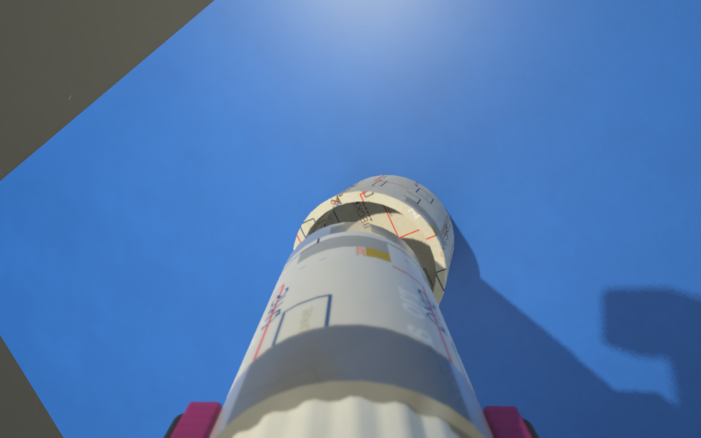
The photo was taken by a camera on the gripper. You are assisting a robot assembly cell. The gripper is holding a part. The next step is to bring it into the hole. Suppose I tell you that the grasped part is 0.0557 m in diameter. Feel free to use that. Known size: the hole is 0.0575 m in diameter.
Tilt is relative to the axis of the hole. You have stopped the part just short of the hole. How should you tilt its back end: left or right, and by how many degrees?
Left, 16°
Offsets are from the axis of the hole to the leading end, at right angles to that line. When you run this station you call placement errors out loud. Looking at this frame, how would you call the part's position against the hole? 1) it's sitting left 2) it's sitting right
1
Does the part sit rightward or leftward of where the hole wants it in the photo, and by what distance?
Leftward, 1.4 mm
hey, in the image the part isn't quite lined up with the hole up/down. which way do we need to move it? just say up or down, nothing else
up
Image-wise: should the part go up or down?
Up
